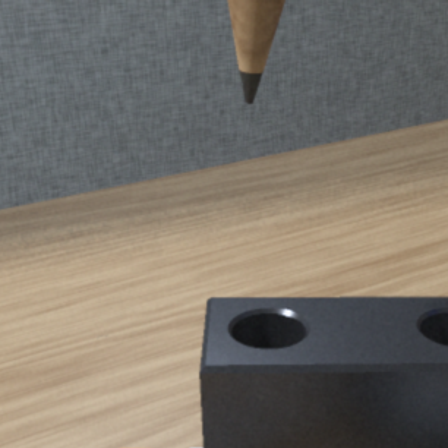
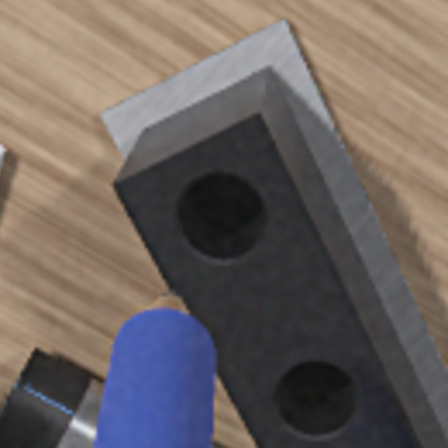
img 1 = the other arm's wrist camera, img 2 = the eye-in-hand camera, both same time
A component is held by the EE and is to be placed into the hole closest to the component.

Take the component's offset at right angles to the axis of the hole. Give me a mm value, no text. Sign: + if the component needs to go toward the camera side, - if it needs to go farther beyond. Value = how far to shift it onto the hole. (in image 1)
-2.9

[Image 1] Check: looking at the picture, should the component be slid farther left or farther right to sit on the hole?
Farther right

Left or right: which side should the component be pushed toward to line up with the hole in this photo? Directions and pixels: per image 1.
right

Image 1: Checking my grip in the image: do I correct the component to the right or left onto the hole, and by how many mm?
Right, 3.5 mm

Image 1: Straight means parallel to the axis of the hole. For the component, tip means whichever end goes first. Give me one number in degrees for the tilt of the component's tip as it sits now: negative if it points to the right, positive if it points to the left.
+5°

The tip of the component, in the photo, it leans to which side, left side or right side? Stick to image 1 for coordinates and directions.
left

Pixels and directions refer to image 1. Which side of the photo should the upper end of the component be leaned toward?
The left.
